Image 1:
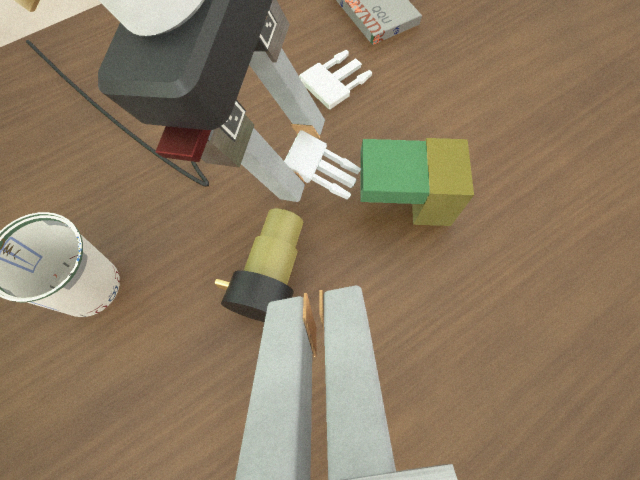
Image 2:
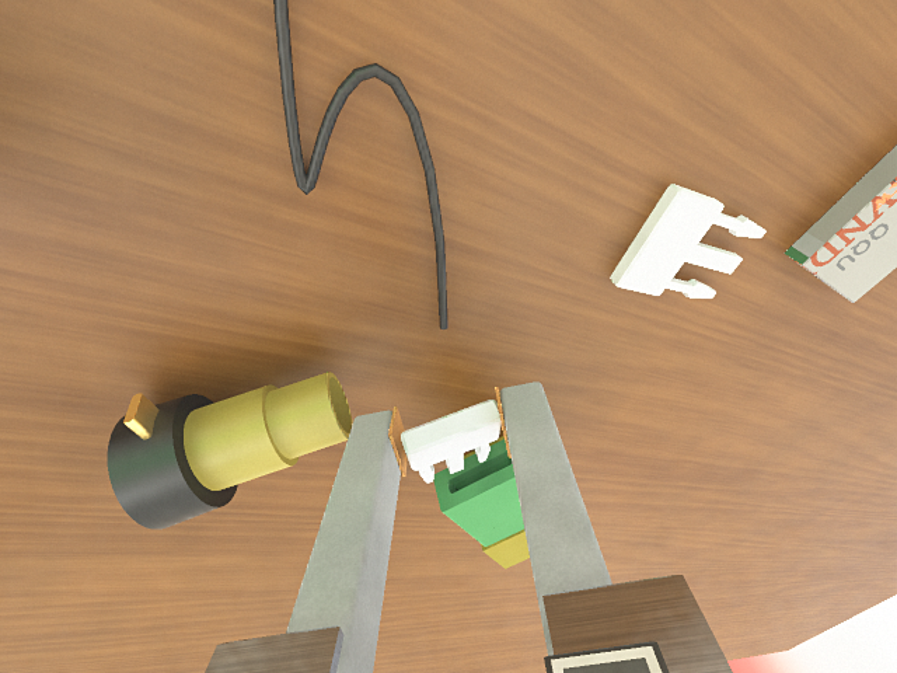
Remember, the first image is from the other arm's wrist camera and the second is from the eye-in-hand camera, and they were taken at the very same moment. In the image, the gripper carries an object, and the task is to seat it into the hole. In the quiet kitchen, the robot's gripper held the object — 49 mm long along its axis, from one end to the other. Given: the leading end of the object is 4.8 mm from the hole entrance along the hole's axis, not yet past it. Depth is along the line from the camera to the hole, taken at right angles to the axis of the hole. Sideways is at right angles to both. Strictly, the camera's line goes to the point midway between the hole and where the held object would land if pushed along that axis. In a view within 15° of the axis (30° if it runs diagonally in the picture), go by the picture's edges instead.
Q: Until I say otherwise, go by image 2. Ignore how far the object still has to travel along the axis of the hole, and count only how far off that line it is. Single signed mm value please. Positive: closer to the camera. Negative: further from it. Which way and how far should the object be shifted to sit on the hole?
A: 7.2
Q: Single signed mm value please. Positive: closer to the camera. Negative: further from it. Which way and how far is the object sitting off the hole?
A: -7.2
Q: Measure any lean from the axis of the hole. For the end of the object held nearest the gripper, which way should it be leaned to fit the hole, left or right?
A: left
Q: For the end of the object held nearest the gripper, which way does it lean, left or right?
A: right
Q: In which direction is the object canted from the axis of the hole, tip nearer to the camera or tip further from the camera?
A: further
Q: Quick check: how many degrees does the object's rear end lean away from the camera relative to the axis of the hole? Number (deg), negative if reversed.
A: -25.5
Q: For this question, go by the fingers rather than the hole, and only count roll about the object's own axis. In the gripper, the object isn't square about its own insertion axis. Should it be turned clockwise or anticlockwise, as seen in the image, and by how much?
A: clockwise, 13.3°
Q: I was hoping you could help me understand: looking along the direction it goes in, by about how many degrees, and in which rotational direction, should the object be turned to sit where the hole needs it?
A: 2.7° clockwise
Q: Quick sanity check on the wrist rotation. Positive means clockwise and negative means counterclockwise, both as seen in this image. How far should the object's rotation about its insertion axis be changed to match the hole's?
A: 2.7°
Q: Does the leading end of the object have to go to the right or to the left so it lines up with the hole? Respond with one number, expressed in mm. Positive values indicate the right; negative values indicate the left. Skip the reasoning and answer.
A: 5.8
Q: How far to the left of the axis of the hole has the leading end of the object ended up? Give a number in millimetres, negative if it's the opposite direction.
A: 5.8
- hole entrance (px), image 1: (361, 170)
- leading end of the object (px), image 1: (354, 183)
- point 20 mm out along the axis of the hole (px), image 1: (332, 169)
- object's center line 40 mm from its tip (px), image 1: (302, 154)
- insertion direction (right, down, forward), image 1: [1.00, 0.04, 0.00]
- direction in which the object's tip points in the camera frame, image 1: [0.87, 0.46, 0.17]
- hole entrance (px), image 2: (480, 471)
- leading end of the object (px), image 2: (454, 466)
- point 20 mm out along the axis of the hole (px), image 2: (459, 448)
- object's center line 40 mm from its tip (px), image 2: (452, 434)
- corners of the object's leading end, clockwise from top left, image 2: (423, 472), (481, 449), (486, 460), (426, 483)
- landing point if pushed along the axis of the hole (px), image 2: (459, 471)
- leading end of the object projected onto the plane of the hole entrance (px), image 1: (361, 184)
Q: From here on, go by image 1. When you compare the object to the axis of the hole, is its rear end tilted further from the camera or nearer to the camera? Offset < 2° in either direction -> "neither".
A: nearer
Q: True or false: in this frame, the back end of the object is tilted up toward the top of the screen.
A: True
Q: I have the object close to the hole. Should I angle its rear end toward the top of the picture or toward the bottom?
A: Bottom
